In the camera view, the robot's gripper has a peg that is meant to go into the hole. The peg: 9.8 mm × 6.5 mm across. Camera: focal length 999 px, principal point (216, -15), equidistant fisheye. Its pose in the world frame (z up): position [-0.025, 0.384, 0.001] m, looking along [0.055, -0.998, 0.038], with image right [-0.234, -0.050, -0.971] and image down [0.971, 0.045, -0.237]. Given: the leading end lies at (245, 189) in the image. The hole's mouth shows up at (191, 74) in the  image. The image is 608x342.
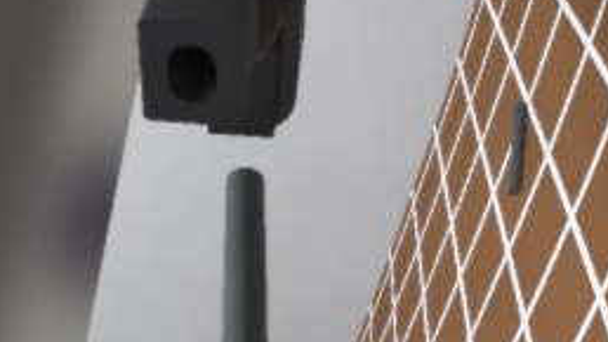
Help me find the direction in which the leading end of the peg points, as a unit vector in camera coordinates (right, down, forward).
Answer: [0.02, -0.50, 0.86]

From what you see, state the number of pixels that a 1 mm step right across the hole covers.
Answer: 6.4

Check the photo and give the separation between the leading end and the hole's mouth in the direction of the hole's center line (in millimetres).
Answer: 2

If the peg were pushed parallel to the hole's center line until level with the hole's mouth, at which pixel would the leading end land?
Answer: (246, 180)

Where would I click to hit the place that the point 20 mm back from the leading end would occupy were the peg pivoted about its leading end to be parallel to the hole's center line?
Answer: (231, 276)

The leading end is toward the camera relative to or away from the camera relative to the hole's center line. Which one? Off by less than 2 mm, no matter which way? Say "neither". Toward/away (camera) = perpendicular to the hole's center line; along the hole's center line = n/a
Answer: away

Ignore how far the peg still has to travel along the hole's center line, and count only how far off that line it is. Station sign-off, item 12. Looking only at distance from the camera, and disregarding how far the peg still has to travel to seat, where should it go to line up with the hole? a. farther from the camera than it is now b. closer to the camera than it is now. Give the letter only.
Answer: b

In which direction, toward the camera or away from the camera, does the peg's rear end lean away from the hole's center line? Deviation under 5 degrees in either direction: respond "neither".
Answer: neither

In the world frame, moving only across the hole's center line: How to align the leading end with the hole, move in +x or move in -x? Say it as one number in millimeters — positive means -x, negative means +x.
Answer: +17

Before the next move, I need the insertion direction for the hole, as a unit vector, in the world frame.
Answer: [-0.47, -0.88, 0.03]

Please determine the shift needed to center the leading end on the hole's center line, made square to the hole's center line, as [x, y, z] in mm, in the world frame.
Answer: [-16.7, 9.4, 12.8]

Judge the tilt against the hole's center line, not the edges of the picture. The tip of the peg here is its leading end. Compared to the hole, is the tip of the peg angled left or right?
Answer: Left.

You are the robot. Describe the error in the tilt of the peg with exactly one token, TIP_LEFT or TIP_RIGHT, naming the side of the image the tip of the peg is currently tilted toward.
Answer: TIP_LEFT

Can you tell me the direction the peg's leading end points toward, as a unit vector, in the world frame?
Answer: [-0.45, -0.89, 0.13]

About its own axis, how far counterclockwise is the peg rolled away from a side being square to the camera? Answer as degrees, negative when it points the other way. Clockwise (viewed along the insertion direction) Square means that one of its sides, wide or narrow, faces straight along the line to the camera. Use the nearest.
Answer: +1

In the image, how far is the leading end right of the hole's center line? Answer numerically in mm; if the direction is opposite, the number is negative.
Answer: +12

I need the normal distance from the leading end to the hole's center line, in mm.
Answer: 23
